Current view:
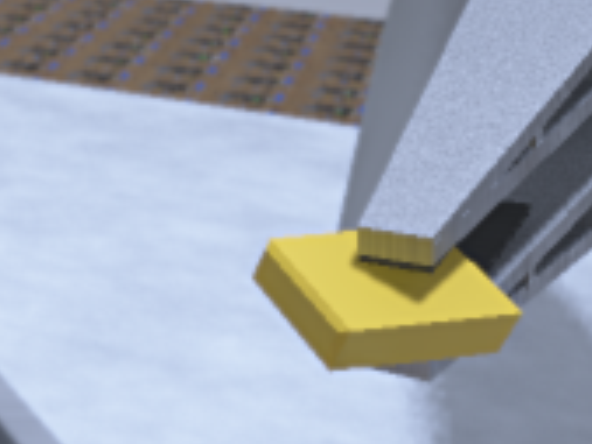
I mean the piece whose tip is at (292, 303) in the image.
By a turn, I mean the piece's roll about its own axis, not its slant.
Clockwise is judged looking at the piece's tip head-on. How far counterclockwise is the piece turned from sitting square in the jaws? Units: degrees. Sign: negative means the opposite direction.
-18
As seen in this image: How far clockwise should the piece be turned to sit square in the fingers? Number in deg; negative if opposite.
-18
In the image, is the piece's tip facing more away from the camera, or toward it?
Toward
